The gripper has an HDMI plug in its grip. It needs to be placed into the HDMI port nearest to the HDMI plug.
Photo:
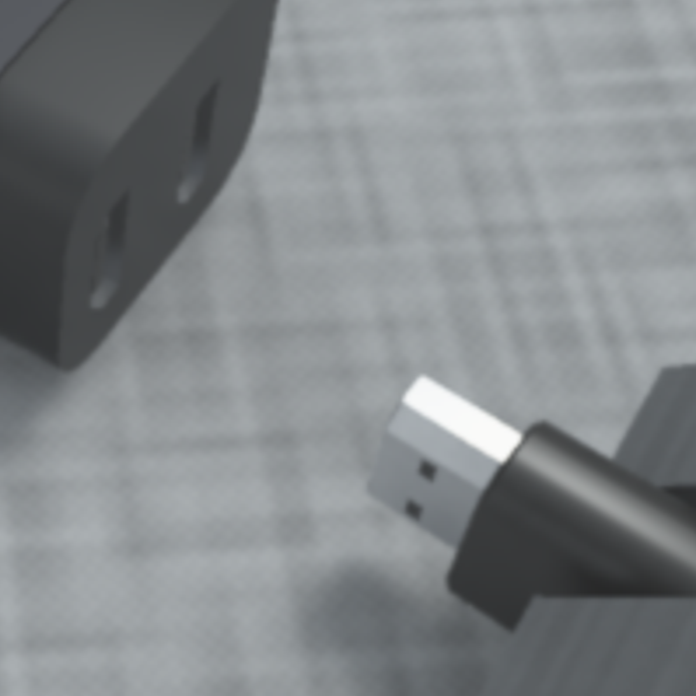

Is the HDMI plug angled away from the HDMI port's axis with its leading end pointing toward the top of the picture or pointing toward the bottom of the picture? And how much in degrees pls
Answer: 3° up

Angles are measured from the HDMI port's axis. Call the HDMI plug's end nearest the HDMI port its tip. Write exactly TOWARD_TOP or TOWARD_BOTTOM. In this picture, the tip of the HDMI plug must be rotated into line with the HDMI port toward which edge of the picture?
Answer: TOWARD_BOTTOM

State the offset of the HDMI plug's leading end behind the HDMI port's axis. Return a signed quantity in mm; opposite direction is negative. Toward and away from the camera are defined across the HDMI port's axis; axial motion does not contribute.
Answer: -2.2

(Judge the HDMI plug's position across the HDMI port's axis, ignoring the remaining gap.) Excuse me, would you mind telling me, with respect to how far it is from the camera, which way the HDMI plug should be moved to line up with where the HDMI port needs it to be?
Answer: Farther from the camera
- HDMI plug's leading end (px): (388, 441)
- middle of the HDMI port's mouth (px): (109, 256)
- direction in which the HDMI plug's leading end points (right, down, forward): [-0.75, -0.50, 0.43]
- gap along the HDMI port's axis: 28.2 mm
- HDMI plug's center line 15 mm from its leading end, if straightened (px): (565, 538)
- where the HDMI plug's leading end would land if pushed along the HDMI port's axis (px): (89, 277)
